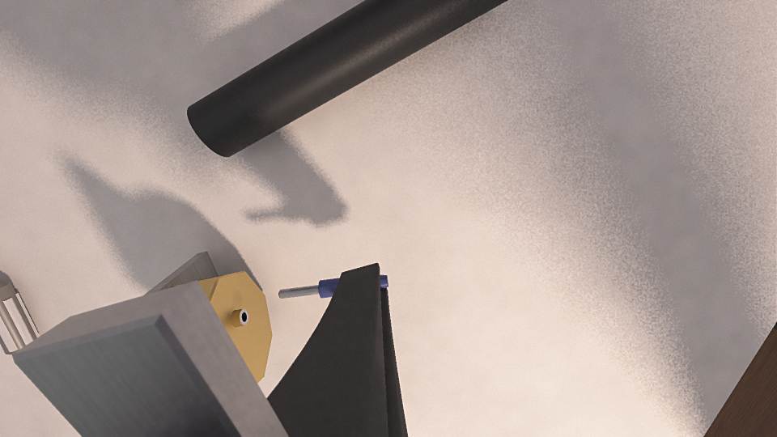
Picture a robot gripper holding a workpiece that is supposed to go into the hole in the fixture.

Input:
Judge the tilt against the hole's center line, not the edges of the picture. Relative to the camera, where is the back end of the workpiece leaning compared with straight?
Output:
Away from the camera
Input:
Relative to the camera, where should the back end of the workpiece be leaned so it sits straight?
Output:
Toward the camera
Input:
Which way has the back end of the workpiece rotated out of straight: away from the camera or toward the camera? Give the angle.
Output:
Away from the camera, 3°
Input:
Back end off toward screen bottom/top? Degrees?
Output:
Toward screen bottom, 4°
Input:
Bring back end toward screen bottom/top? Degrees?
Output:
Toward screen top, 4°
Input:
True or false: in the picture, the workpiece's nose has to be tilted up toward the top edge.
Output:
False
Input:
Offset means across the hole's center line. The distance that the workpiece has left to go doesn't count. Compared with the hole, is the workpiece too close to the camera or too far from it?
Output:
Too close
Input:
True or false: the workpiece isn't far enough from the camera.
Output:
True
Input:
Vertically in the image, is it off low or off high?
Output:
High
